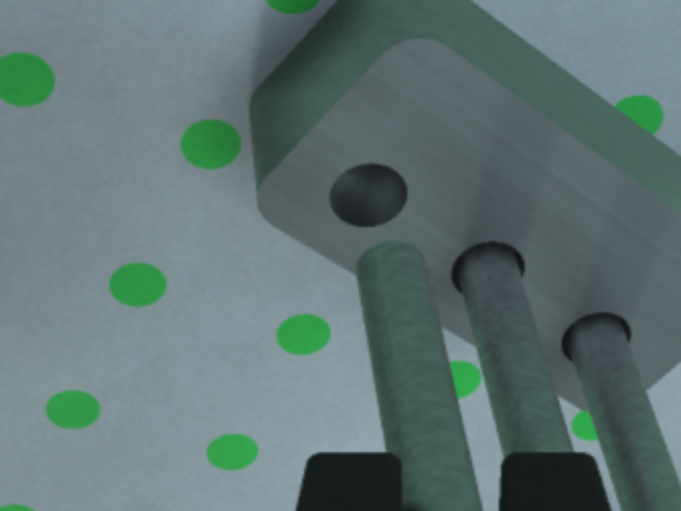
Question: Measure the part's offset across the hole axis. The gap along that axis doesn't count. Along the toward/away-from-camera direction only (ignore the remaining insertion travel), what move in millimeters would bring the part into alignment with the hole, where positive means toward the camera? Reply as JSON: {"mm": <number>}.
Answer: {"mm": -5.1}
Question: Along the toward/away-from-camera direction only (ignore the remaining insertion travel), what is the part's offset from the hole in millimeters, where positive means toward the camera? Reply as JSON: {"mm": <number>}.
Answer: {"mm": 5.1}
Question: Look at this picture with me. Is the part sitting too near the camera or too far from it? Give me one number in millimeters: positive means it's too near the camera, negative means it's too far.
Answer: +5.1 mm
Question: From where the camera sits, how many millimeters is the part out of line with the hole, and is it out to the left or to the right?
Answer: 0.9 mm, to the right
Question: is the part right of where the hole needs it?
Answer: yes
